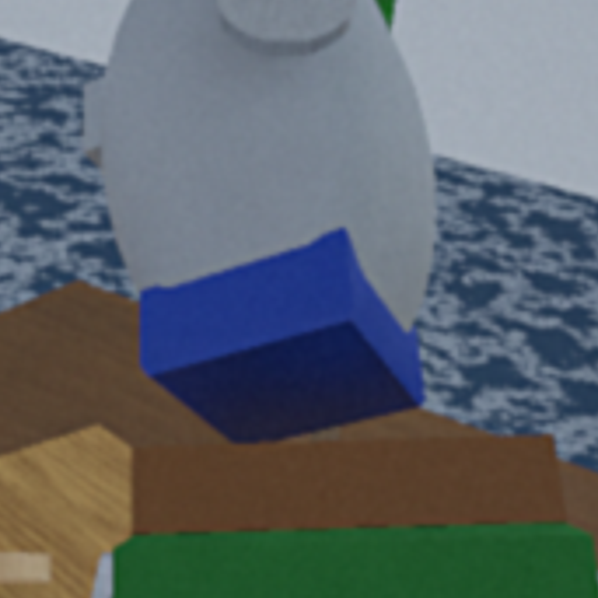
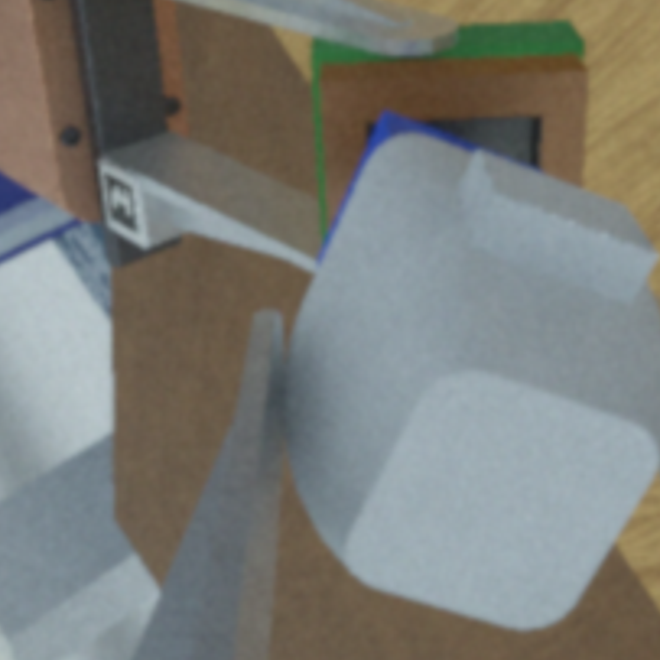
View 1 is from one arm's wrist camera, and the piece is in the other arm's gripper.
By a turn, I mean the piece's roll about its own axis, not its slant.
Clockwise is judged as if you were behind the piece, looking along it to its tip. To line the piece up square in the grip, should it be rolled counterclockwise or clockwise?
Counterclockwise
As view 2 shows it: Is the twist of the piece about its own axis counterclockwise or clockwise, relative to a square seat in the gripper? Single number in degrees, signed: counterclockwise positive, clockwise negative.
-25
